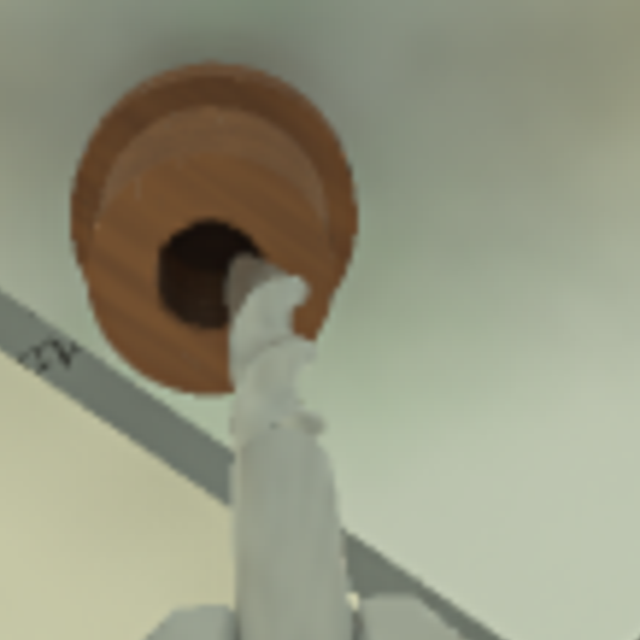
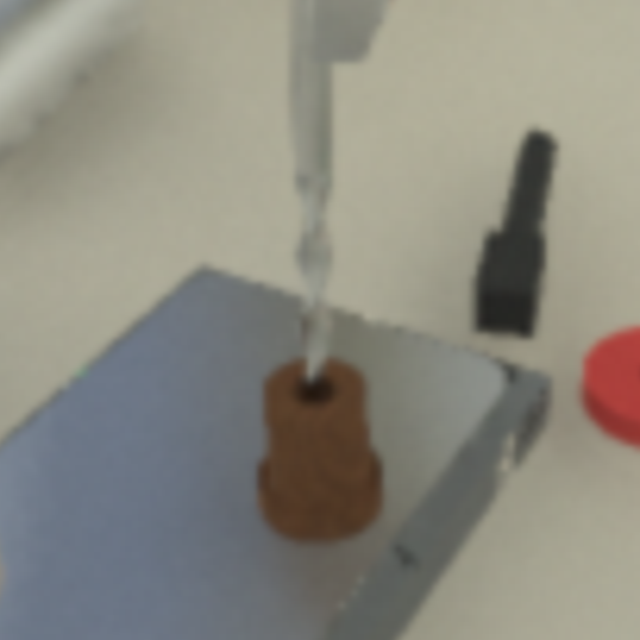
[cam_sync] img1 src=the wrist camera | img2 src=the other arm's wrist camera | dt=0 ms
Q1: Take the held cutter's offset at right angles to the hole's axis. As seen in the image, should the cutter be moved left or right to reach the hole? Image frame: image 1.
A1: Left
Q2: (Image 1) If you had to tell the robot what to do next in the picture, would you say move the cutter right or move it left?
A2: I'd say move it left.
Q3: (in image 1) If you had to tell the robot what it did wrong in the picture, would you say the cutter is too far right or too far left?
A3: I'd say it's too far right.
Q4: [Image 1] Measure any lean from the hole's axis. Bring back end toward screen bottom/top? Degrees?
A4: Toward screen top, 2°
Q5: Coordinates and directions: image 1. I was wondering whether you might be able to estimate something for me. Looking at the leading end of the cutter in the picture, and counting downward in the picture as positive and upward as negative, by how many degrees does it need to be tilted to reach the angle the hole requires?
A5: +2°
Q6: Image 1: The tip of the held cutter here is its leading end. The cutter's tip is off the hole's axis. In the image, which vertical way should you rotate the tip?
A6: Down
